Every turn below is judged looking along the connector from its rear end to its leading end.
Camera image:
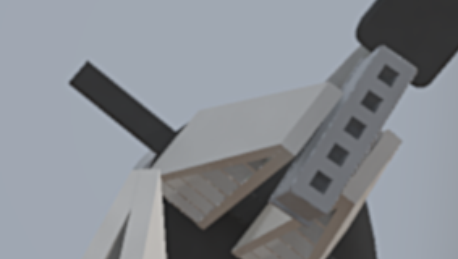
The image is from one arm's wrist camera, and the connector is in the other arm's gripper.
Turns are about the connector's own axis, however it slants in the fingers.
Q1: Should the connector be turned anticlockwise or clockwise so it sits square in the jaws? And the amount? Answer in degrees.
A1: 5° anticlockwise
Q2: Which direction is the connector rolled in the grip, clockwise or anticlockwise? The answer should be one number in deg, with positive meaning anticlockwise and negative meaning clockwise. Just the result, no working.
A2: -5
